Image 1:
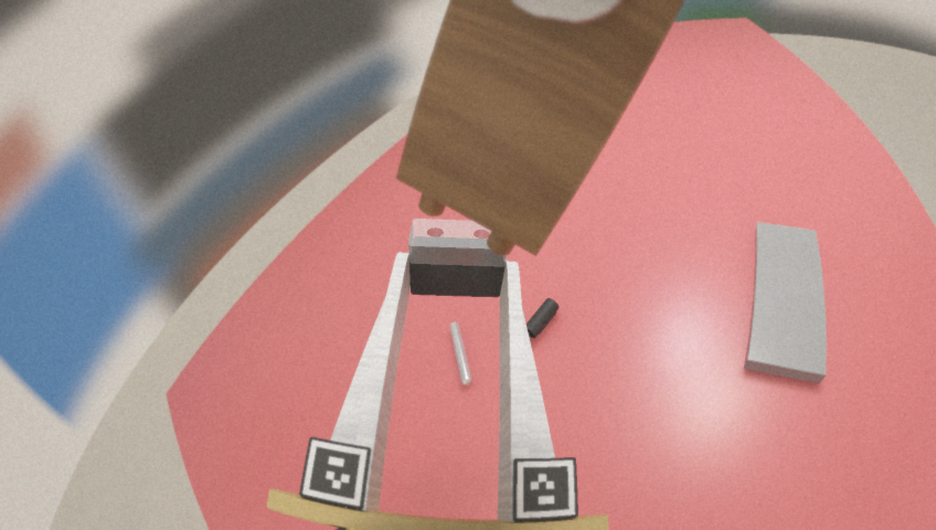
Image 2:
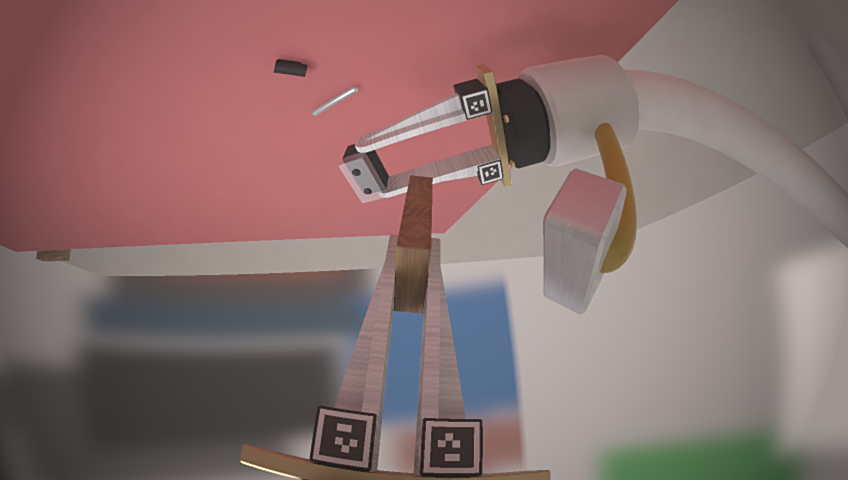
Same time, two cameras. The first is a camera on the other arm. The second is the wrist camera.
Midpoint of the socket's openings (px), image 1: (458, 233)
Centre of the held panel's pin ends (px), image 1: (463, 228)
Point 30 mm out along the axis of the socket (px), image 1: (463, 155)
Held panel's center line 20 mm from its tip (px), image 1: (498, 149)
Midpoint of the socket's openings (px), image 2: (362, 182)
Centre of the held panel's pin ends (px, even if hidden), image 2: (419, 198)
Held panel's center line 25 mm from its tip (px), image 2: (417, 220)
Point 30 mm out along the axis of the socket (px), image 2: (352, 213)
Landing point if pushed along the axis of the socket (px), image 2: (422, 166)
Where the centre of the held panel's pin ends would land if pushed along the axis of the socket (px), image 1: (456, 319)
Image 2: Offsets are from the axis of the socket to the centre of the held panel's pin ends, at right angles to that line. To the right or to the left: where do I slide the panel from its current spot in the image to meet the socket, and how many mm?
To the left, 35.6 mm
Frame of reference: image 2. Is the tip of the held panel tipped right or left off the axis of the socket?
Right
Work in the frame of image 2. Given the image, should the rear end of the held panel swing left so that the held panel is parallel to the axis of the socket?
No
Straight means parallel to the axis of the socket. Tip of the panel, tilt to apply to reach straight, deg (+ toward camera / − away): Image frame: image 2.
16°
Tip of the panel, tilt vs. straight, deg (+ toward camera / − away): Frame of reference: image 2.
-16°
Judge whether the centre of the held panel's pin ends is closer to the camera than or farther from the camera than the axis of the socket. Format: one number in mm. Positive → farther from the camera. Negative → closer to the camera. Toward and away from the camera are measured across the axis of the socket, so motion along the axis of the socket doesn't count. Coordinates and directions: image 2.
-21.9
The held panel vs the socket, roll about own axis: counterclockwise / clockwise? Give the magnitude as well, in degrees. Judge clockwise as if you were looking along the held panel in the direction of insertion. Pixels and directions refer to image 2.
24 deg clockwise
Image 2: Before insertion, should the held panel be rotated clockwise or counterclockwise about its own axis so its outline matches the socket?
Counterclockwise
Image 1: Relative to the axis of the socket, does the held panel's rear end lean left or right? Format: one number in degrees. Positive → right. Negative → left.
15
